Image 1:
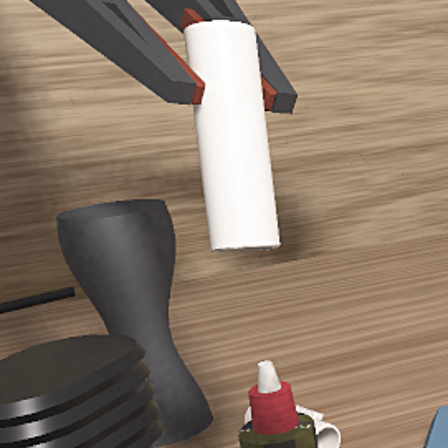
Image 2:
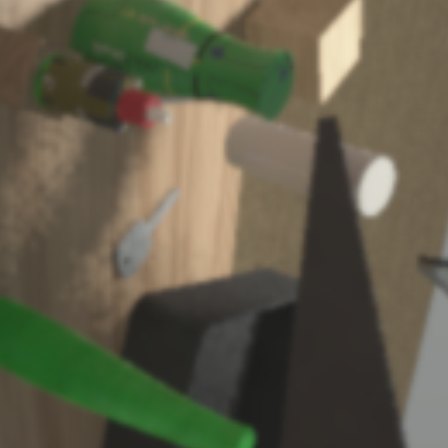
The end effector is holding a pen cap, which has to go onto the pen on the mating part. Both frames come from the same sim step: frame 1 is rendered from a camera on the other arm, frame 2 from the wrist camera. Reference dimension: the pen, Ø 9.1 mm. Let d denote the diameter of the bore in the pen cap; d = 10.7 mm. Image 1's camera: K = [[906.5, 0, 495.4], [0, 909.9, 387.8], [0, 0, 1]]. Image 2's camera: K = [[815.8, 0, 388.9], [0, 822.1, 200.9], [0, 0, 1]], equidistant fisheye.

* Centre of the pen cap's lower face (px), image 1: (246, 249)
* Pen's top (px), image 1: (265, 363)
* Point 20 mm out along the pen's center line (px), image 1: (246, 262)
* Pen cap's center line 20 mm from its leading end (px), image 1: (232, 139)
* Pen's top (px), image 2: (169, 117)
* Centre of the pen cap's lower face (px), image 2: (241, 141)
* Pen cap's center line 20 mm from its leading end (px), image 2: (306, 163)
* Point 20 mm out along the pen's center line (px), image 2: (237, 139)
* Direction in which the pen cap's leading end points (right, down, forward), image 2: [-0.82, -0.28, 0.50]
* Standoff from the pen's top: 22 mm
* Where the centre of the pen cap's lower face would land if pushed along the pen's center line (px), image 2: (165, 117)
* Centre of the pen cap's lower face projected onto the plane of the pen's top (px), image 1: (266, 360)
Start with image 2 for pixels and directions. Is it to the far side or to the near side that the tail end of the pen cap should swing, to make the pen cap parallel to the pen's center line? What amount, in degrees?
15° to the far side
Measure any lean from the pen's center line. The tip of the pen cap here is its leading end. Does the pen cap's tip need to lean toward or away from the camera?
It needs to lean toward the camera.
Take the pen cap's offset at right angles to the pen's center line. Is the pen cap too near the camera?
Yes
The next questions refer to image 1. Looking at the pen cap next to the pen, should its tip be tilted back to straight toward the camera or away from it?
Its tip should be tilted back away from the camera.
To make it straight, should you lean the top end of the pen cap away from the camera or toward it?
toward
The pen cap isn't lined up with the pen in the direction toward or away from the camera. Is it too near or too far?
Too far
